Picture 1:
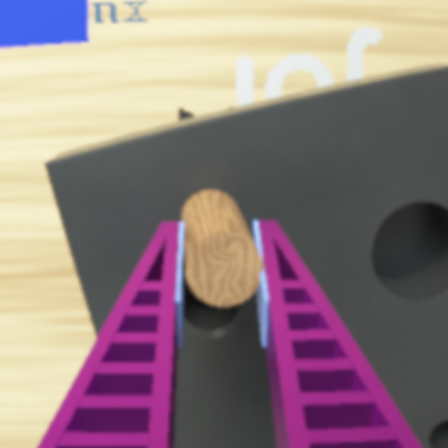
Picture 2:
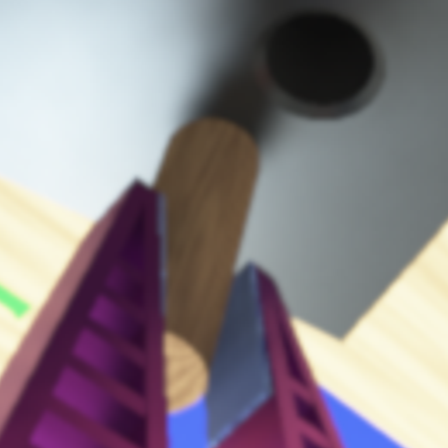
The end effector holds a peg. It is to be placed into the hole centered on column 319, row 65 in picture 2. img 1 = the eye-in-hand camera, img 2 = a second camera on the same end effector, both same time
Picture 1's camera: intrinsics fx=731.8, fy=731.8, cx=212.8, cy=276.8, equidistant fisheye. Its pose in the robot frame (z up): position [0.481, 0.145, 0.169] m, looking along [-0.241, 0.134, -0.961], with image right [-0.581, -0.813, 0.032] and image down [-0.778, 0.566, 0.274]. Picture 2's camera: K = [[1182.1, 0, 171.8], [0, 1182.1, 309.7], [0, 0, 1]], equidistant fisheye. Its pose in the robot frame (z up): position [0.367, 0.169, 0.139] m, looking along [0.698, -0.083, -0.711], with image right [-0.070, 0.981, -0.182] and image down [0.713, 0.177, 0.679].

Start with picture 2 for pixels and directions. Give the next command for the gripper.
Shift the peg 10 mm to the right and 16 mm nearer to the camera. Then slide it straight in.
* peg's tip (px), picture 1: (210, 219)
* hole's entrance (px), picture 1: (209, 304)
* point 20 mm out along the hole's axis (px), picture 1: (212, 337)
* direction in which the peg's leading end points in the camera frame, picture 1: [-0.06, -0.28, 0.96]
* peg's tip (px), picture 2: (212, 159)
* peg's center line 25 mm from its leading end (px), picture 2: (172, 290)
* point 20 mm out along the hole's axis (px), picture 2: (302, 166)
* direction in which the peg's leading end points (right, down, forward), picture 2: [0.20, -0.66, 0.73]
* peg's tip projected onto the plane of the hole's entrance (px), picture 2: (214, 152)
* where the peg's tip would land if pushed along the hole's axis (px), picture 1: (210, 217)
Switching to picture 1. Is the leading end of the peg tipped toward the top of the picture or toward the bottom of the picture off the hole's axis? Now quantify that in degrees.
up, 1°
